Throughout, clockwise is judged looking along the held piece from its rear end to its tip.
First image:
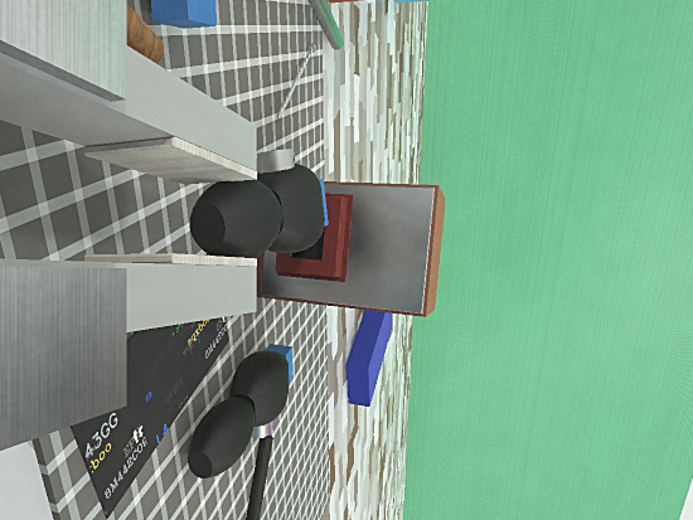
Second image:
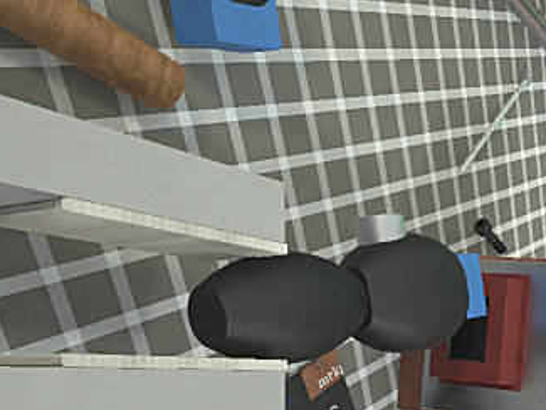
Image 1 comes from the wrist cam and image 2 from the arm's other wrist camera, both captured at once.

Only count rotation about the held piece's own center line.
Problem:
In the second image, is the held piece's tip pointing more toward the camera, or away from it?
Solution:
away
